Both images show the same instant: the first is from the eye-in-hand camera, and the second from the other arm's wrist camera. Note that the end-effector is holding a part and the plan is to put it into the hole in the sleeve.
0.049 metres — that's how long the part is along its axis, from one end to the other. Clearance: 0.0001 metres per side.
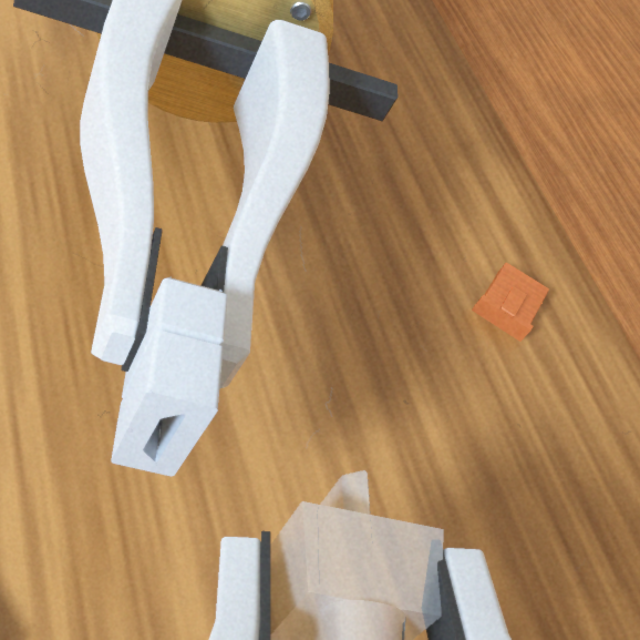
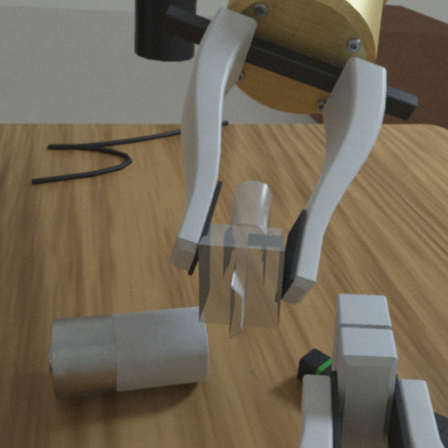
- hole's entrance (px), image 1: [161, 437]
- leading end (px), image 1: [337, 493]
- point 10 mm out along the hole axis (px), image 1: [153, 492]
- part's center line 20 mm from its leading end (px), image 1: [342, 610]
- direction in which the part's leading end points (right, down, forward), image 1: [0.07, -0.74, 0.66]
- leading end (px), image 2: [235, 314]
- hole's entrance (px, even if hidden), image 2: [357, 339]
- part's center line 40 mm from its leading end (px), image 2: [249, 229]
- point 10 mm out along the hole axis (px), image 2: [354, 315]
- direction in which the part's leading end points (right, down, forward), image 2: [-0.06, 0.52, -0.85]
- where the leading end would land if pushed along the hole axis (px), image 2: [234, 324]
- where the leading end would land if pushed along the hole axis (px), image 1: [337, 470]
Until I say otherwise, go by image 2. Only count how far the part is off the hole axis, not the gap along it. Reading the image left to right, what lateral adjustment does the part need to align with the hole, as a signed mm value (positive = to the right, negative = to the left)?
+31 mm
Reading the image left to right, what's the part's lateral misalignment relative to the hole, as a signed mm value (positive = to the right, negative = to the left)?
-31 mm
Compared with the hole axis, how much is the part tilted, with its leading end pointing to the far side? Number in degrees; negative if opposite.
5
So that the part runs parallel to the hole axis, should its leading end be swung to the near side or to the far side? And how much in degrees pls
near side, 5 degrees
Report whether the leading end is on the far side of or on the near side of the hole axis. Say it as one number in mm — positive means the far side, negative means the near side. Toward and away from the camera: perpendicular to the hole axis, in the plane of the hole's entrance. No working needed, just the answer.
-3
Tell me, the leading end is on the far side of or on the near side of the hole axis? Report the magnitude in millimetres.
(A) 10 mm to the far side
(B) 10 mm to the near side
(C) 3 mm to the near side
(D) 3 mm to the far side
C
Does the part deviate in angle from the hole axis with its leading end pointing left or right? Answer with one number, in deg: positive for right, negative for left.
0
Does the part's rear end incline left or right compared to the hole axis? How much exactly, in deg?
0 degrees
